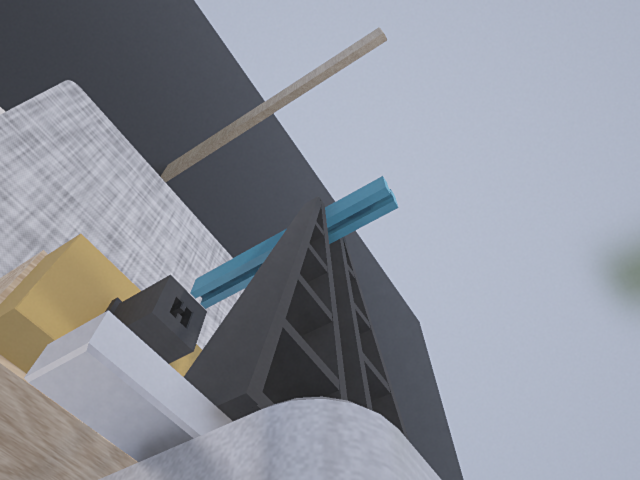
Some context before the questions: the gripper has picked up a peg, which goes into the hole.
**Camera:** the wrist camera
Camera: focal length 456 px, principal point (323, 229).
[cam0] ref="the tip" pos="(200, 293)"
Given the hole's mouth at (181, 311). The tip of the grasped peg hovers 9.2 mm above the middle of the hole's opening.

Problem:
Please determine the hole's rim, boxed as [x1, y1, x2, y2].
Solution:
[170, 297, 192, 326]

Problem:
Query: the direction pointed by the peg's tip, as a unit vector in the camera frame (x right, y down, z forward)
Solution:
[-0.85, 0.46, 0.27]

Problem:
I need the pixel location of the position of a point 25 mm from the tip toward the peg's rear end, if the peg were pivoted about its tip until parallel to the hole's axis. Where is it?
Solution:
(252, 265)

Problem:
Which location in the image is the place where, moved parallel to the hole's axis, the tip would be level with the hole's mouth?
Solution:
(182, 303)

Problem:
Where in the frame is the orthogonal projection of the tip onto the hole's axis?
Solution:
(200, 302)

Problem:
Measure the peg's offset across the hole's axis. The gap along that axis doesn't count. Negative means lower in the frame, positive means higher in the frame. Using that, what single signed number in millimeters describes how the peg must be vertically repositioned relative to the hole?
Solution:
-2.8 mm

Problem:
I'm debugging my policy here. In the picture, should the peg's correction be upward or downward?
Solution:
Downward

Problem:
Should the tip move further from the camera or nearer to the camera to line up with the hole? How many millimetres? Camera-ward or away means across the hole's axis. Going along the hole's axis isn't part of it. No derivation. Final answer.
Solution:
2.8 mm nearer

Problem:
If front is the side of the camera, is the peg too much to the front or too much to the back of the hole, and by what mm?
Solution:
Too much to the back, 2.8 mm.

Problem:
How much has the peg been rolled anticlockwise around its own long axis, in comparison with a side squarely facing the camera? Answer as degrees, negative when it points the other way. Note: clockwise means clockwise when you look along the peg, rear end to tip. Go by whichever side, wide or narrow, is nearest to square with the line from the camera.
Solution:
26
